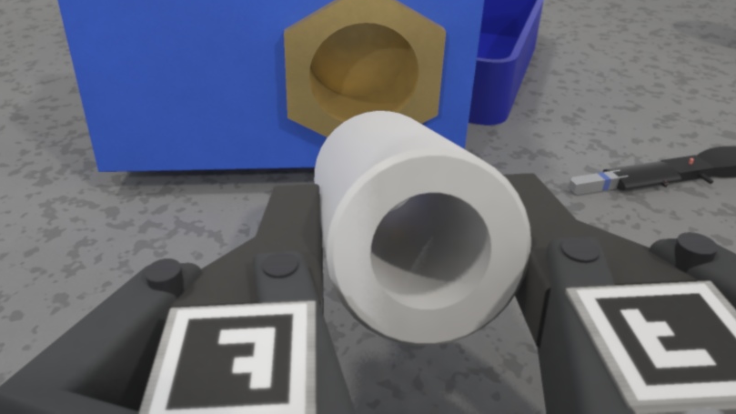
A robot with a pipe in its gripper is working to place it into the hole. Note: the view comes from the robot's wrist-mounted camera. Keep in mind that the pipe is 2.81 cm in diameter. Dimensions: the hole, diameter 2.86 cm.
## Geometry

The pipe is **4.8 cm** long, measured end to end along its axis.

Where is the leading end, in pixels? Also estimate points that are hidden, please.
[379, 176]
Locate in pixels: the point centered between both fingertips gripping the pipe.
[404, 206]
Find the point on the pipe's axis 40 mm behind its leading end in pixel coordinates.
[418, 233]
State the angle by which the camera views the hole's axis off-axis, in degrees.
23 degrees
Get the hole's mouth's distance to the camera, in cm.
15.4 cm
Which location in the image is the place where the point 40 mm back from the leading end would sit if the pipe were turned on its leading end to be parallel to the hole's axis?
[407, 314]
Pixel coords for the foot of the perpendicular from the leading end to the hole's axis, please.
[378, 142]
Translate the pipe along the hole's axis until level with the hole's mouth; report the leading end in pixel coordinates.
[365, 105]
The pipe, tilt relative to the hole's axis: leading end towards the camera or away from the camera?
away
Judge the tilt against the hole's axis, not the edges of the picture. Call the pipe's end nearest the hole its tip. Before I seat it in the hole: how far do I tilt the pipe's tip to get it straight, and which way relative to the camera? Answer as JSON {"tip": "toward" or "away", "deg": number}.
{"tip": "toward", "deg": 20}
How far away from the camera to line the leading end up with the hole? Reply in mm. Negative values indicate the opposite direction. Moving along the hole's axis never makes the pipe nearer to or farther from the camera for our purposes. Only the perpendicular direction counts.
-8.2
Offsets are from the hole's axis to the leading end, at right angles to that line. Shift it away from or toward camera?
Toward
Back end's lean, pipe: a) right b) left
a
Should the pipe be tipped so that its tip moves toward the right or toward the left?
Its tip should move toward the right.
